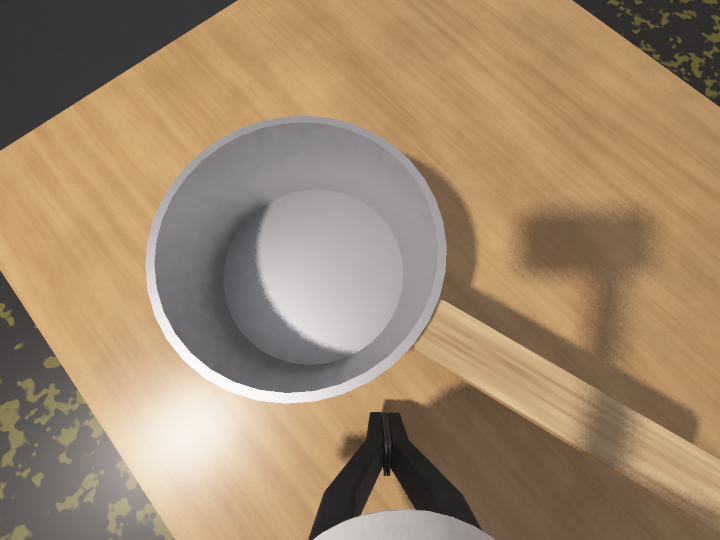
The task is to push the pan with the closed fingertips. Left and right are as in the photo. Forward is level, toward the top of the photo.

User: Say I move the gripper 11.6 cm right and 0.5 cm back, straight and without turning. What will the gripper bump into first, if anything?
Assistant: The pan
